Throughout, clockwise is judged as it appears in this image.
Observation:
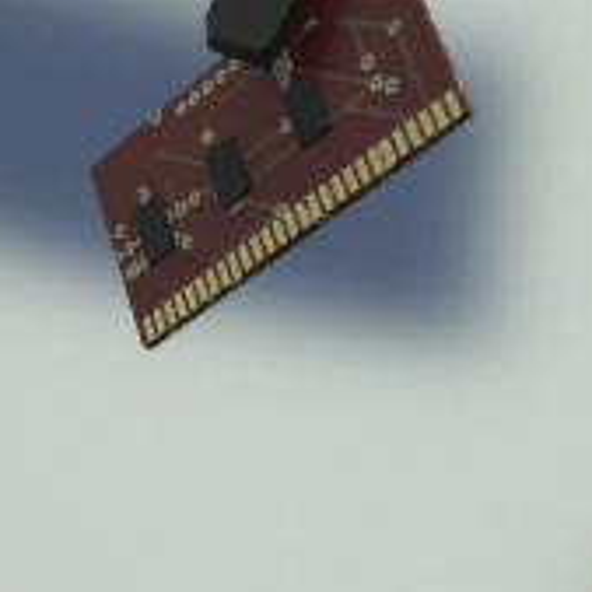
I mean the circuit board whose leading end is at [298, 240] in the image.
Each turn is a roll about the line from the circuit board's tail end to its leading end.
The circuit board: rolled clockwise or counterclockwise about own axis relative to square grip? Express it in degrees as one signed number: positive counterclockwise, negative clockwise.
31
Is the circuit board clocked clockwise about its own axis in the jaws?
no
